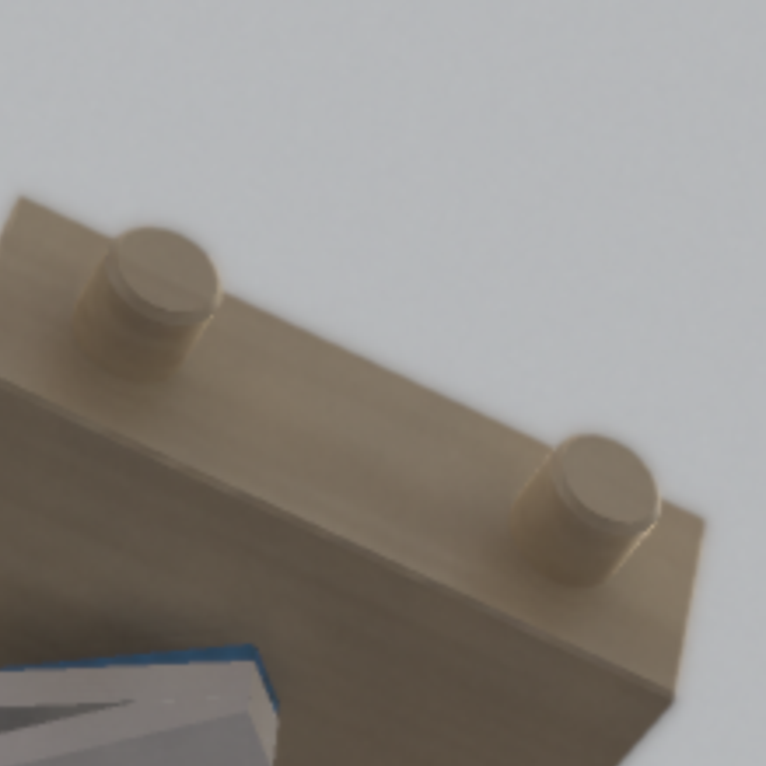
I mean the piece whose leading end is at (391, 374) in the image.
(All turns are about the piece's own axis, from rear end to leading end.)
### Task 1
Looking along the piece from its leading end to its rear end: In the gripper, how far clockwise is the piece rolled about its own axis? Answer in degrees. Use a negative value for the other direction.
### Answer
8
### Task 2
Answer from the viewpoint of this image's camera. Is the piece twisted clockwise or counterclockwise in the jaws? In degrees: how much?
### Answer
clockwise, 8°
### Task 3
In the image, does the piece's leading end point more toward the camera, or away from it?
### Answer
toward
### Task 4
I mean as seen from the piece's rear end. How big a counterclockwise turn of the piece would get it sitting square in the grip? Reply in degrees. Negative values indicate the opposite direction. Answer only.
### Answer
-8
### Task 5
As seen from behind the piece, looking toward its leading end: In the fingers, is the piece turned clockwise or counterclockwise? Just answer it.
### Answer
counterclockwise
